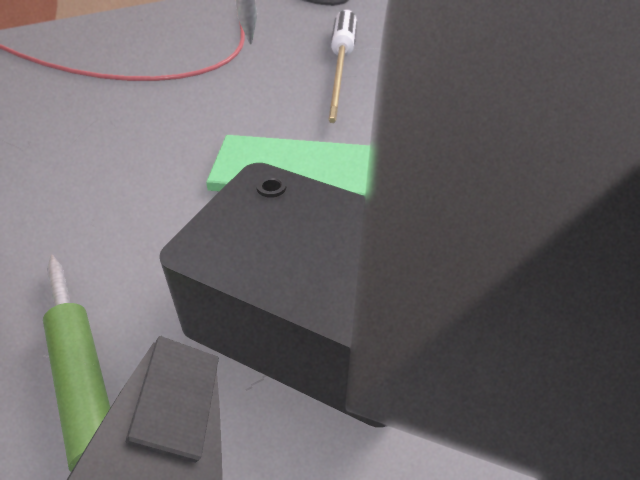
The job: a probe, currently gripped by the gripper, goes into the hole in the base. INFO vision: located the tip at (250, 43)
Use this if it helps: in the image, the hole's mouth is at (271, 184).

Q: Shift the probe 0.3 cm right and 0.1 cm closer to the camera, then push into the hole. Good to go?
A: Not yet. Tilt the probe's upper end 7 degrees farther from the camera, pivoting on its tip. Then make that move, and push it straight in.
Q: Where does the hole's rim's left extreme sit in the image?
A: (262, 185)
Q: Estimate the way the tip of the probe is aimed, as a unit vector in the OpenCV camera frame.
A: [0.00, 0.61, 0.80]
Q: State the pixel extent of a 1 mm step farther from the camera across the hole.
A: 2.1
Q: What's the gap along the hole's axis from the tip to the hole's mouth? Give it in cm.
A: 4.4 cm
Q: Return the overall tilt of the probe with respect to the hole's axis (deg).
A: 7 degrees
